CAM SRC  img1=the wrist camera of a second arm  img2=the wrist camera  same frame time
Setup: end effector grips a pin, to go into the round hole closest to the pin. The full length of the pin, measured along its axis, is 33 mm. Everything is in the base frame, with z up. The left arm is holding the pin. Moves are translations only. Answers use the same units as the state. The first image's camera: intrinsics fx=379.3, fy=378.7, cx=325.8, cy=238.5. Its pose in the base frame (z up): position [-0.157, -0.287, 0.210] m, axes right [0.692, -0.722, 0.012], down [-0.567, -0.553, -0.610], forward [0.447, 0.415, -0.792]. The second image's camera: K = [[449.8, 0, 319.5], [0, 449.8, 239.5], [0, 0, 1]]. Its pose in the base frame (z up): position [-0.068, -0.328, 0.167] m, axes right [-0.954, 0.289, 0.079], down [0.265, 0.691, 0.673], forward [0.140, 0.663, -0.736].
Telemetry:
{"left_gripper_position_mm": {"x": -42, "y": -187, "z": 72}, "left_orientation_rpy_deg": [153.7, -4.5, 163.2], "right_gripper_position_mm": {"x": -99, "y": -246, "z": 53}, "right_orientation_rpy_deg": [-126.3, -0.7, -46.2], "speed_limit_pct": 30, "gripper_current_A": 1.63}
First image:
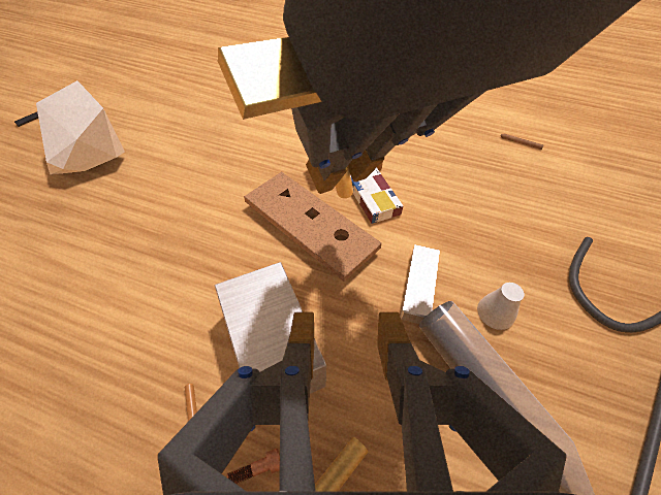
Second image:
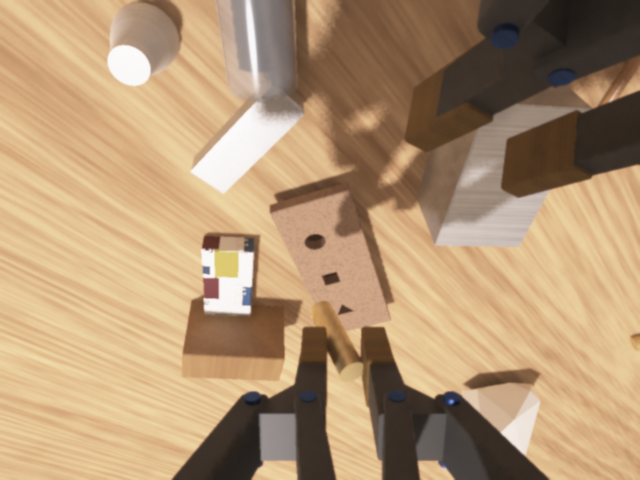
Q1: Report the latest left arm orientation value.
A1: [153.7, -4.5, 163.2]

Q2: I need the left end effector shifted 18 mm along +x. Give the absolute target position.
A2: {"x": -24, "y": -187, "z": 72}

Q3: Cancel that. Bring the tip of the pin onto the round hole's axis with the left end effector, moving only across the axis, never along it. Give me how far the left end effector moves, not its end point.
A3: {"x": -1, "y": 0, "z": 0}
